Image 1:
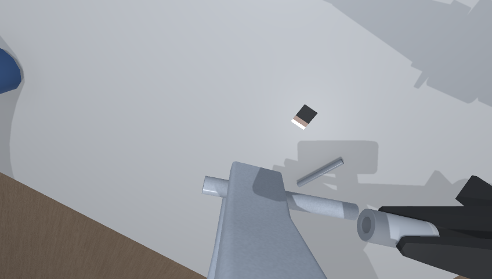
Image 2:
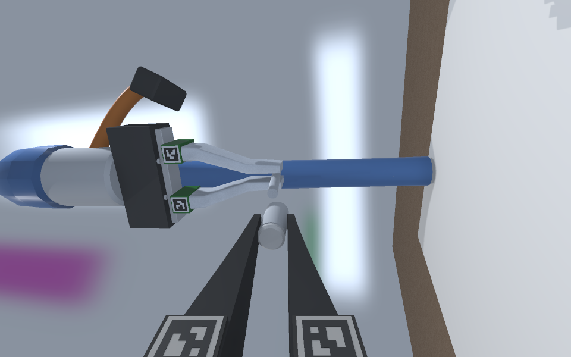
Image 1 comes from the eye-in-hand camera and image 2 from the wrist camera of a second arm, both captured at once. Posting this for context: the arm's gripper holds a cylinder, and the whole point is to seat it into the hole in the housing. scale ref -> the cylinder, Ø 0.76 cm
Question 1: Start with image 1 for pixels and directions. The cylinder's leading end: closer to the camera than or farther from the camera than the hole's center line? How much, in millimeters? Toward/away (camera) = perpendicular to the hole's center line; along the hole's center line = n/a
8.8 mm closer

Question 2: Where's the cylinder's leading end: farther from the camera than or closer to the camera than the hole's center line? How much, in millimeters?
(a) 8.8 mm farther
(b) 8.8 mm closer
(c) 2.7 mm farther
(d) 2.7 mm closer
b

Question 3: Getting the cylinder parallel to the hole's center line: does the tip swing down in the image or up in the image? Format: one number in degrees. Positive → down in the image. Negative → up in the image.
2

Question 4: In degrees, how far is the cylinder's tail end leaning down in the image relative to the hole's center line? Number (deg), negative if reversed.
2

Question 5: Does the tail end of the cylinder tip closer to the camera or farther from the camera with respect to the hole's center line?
Closer
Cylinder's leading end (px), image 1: (354, 211)
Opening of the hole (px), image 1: (365, 224)
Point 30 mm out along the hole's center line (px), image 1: (308, 212)
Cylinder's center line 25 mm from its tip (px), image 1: (303, 202)
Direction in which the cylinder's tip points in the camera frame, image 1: [0.97, 0.21, 0.16]
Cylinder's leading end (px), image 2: (272, 193)
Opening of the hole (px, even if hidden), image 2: (277, 212)
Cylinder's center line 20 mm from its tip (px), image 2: (274, 184)
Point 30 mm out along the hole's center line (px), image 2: (281, 196)
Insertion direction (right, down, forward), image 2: [-0.07, 0.30, -0.95]
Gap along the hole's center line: 12.1 mm
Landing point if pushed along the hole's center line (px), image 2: (270, 199)
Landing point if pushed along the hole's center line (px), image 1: (377, 217)

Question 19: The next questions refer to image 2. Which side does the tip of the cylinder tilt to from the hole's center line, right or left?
Right

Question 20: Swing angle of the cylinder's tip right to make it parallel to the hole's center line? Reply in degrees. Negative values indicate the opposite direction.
-3

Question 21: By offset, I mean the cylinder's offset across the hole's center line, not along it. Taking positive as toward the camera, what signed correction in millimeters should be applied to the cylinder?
-7.3 mm

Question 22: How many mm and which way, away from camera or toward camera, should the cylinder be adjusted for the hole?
7.3 mm away from the camera.
